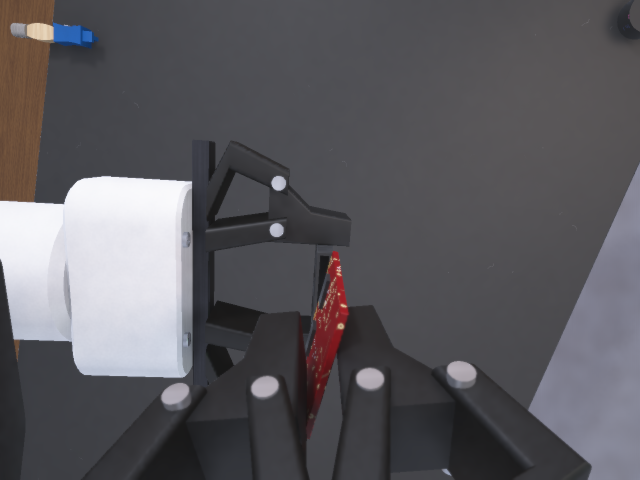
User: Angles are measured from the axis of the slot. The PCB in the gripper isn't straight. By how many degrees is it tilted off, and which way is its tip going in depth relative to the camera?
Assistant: 2°, tip toward the camera
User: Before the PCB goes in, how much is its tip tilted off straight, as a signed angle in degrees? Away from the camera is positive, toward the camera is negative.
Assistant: -2°
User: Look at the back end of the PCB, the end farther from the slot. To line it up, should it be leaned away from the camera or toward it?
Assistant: Toward it
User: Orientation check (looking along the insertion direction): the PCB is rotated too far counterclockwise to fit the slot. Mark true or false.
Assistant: False
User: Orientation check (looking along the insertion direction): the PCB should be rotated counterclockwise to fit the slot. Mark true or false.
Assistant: True
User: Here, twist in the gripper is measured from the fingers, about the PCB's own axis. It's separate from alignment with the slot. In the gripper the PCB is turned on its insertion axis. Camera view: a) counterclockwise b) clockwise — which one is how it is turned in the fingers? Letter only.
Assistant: b
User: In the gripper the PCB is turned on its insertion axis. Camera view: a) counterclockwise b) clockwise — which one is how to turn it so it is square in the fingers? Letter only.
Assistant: a
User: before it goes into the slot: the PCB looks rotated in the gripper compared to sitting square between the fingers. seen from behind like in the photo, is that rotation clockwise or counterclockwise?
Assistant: clockwise
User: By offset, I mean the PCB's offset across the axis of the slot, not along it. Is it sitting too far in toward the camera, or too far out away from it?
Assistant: Too far in toward the camera
